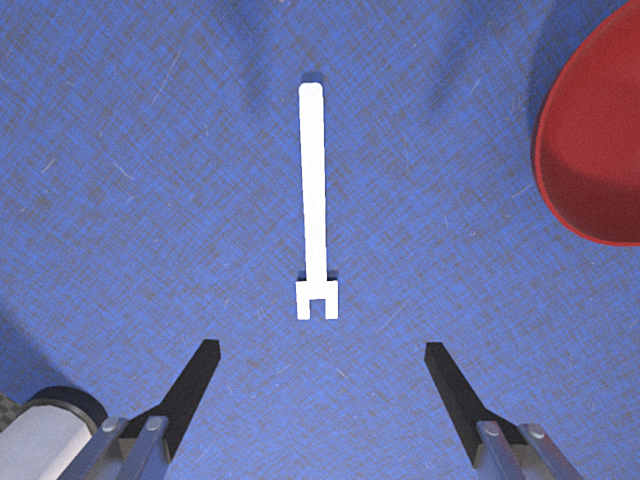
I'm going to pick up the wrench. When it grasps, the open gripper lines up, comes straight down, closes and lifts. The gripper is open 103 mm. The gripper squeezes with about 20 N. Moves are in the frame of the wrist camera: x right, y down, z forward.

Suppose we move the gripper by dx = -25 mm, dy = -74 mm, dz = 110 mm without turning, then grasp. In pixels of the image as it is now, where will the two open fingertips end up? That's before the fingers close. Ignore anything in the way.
[234, 218] and [351, 219]

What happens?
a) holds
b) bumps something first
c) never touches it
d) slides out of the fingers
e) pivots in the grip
a

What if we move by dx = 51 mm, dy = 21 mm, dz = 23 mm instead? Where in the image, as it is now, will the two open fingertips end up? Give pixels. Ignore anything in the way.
[321, 371] and [499, 373]

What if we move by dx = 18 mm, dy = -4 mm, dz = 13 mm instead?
[260, 333] and [449, 335]
